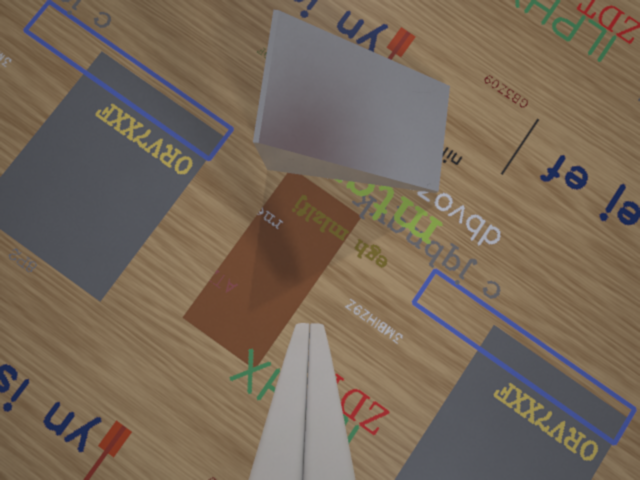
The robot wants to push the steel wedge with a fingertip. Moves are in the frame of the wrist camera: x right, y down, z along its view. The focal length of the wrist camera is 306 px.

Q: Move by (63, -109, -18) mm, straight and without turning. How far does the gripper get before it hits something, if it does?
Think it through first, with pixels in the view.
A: Path of the gripper's tip: (309, 329) to (489, 28)
Height above the table: 12 mm to 40 mm
Nothing is in the way.
Answer: All the way
